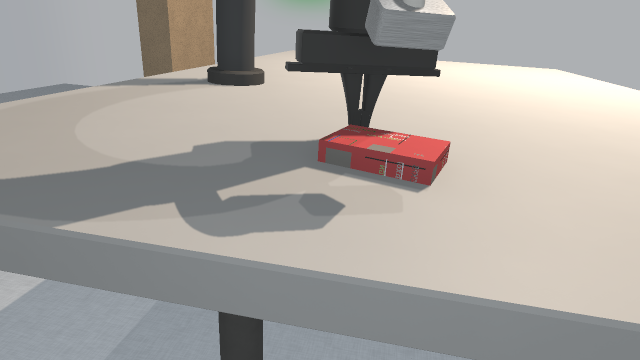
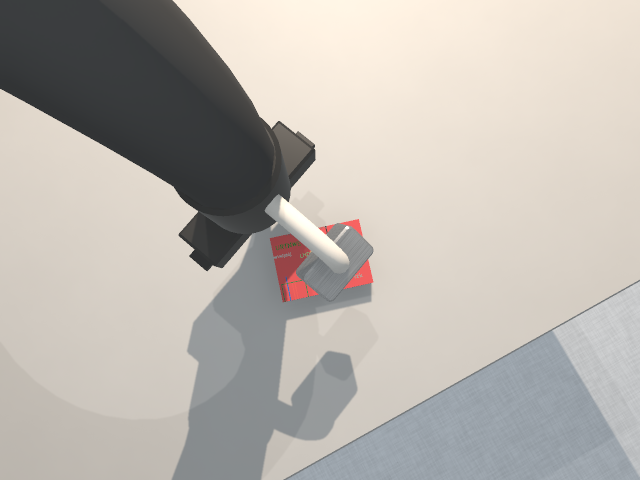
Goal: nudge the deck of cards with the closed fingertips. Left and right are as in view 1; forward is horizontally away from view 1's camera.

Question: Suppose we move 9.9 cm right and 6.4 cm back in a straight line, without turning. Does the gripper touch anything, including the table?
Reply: No
